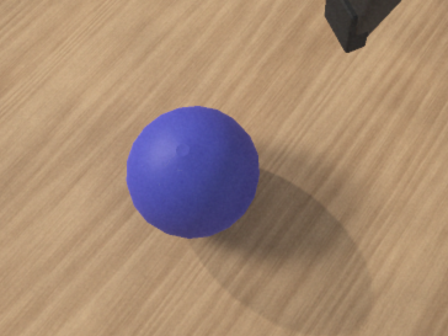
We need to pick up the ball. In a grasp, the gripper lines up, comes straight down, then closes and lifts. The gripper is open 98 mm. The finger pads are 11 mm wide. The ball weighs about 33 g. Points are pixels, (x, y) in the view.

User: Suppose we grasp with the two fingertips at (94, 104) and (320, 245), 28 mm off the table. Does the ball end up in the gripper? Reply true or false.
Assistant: true
